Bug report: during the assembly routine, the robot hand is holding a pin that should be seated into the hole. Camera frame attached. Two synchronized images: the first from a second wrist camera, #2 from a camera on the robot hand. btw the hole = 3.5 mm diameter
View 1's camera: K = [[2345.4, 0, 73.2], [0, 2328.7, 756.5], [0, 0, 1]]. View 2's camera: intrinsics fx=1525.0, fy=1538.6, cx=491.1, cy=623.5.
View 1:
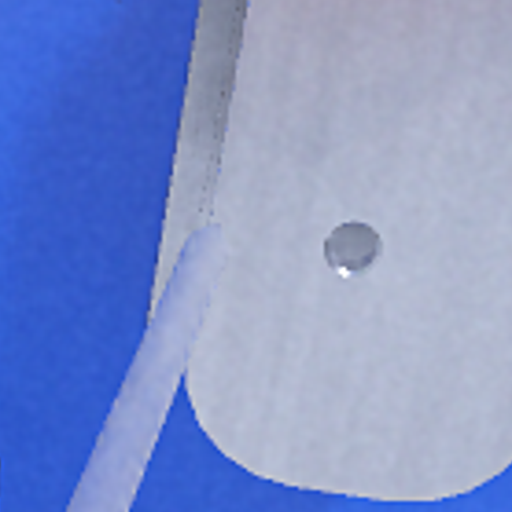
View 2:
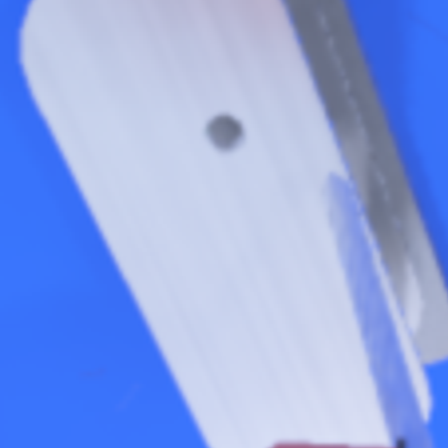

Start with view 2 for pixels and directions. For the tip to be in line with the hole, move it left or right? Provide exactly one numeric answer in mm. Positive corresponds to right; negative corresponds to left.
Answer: -11

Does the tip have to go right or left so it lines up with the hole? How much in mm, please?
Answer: 11 mm left

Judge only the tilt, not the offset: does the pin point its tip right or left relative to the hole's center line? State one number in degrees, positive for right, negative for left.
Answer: -7.1

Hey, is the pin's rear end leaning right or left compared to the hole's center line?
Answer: Right
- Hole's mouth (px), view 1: (353, 249)
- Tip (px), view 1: (216, 226)
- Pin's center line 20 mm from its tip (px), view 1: (168, 342)
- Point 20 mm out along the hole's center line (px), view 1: (356, 380)
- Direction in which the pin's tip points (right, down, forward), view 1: [0.19, -0.53, 0.83]
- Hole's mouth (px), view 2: (225, 134)
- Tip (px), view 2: (331, 173)
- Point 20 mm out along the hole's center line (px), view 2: (211, 219)
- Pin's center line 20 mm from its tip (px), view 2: (359, 266)
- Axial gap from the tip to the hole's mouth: 9 mm
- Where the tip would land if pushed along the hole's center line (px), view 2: (332, 139)
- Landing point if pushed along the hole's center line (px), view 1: (221, 175)
